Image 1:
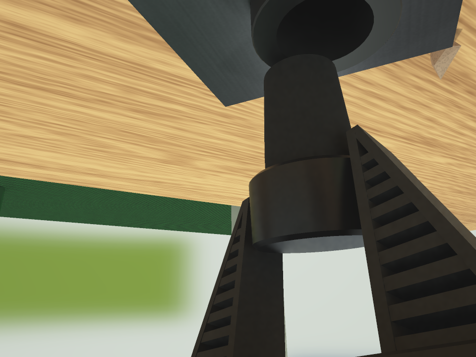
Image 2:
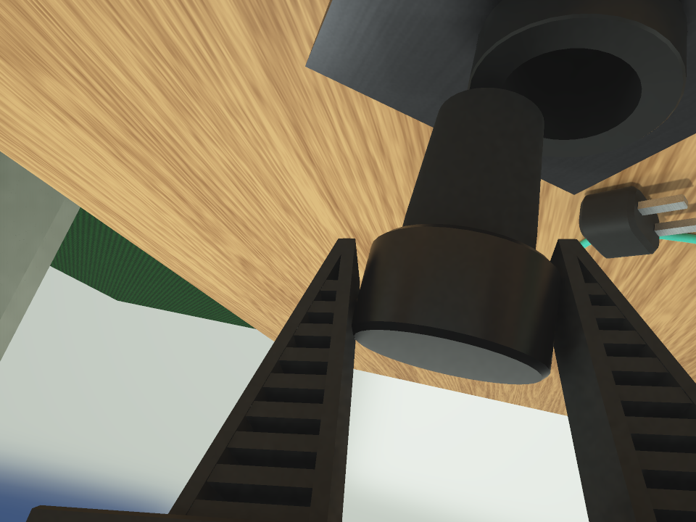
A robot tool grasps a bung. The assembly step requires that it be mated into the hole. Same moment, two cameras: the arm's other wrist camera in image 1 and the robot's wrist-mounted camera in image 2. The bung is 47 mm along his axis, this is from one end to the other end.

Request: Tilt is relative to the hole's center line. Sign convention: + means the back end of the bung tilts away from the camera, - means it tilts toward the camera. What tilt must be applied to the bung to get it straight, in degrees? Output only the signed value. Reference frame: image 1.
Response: -2
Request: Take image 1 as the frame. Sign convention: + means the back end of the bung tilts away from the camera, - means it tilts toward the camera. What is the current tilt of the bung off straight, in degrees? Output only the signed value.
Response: +2
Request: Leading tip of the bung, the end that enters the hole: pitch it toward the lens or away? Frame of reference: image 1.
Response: Away
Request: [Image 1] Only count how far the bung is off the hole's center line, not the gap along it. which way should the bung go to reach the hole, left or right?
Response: right
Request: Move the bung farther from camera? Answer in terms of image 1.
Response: No
